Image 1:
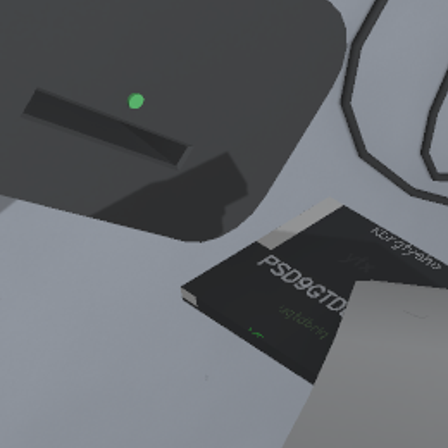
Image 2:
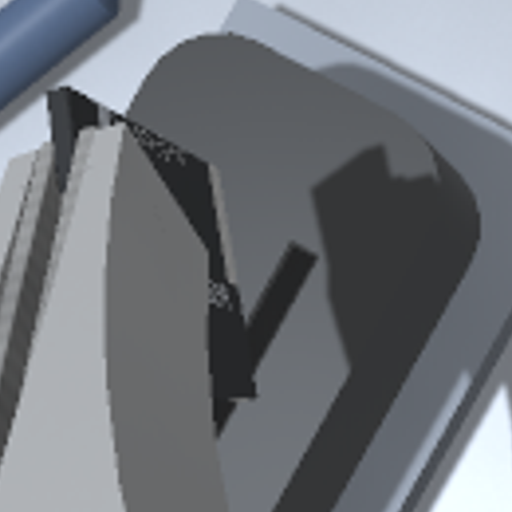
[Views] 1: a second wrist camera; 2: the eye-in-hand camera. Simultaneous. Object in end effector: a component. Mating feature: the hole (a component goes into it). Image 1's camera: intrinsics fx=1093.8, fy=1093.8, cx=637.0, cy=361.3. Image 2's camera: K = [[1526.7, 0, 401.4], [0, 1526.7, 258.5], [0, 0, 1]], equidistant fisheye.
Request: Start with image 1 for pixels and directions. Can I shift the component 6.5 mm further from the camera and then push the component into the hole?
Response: Not yet. That move goes the wrong way. Tilt the component's back end 5° toward the bottom of the picture, pivoting on its leading end. Turn it 42° clockwise, as seen from its back end. Move the component 6.5 mm nearer to the camera. Then push it straight in.
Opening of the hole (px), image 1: (114, 133)
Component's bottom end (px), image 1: (258, 244)
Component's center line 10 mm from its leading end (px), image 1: (318, 281)
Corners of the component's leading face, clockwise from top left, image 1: (178, 286), (328, 195), (328, 208), (181, 299)
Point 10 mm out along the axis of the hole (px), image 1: (168, 174)
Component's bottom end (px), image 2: (228, 284)
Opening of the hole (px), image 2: (250, 346)
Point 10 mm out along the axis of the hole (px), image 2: (222, 340)
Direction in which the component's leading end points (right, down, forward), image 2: [0.29, 0.17, 0.94]
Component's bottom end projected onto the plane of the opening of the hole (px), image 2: (289, 304)
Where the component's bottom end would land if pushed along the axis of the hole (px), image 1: (145, 156)
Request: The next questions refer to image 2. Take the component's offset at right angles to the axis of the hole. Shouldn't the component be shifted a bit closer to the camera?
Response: No
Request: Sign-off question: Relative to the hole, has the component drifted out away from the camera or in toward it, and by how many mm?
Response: In toward the camera, 3.1 mm
